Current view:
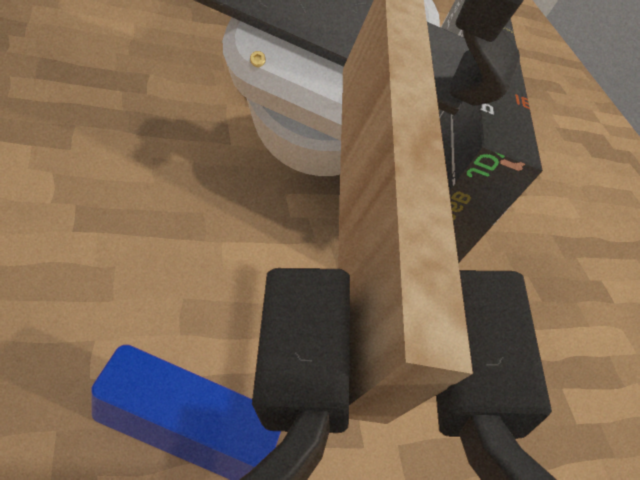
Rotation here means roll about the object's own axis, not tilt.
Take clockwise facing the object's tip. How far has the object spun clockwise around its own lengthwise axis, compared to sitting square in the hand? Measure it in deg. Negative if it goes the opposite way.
-21
